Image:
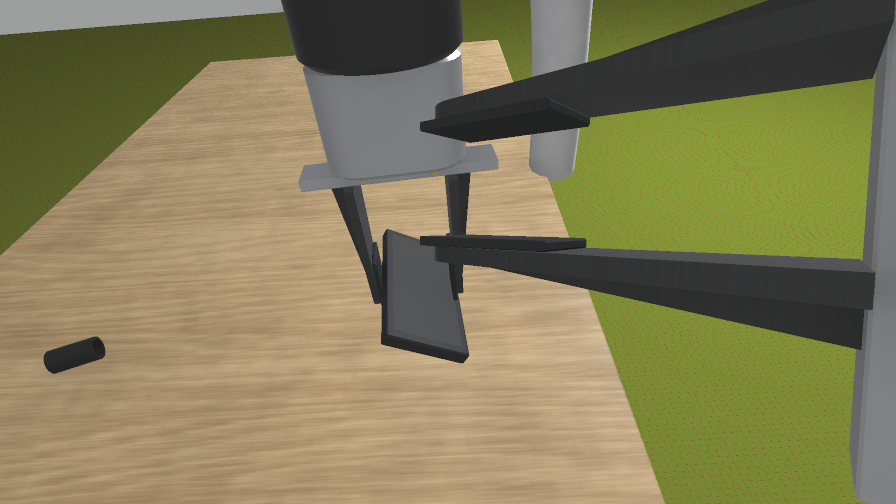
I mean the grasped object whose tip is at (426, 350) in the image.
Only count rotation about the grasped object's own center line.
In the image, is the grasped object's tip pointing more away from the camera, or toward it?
Toward
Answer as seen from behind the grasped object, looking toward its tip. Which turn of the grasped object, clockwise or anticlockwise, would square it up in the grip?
Clockwise
